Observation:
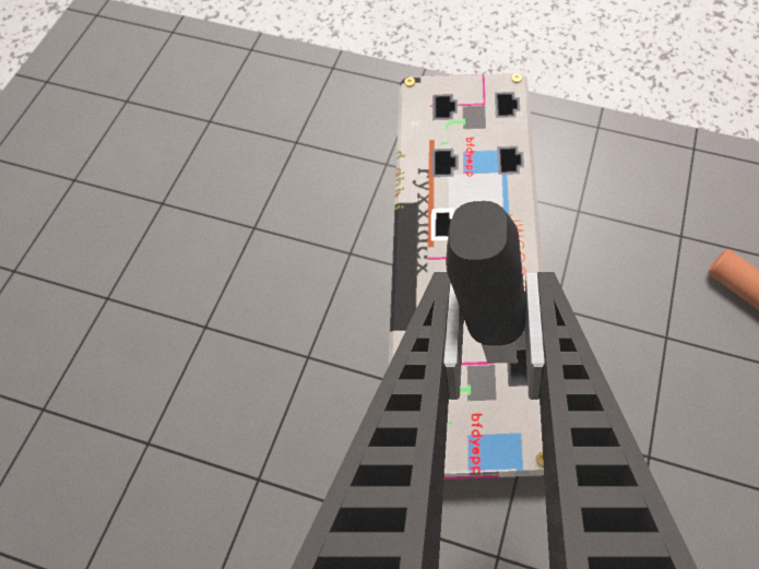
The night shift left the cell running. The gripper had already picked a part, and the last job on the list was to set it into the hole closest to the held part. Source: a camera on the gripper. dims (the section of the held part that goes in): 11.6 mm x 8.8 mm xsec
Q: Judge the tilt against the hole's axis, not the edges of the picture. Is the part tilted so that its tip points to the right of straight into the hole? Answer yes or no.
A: yes
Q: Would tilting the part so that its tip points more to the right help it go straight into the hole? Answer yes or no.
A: no
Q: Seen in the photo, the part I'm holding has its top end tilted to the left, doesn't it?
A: Yes
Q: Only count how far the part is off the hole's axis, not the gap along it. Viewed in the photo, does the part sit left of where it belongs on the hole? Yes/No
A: Yes
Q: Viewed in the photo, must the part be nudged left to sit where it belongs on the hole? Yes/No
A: No
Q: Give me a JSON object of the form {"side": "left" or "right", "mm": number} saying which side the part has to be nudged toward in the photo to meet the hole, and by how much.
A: {"side": "right", "mm": 7.3}
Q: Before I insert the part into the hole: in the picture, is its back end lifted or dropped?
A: Lifted
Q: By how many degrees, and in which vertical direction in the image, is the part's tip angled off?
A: 11° down
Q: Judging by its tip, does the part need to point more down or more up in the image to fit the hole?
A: up
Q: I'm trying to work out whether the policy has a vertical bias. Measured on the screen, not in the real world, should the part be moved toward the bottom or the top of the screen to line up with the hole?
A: Top
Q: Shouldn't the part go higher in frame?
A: Yes
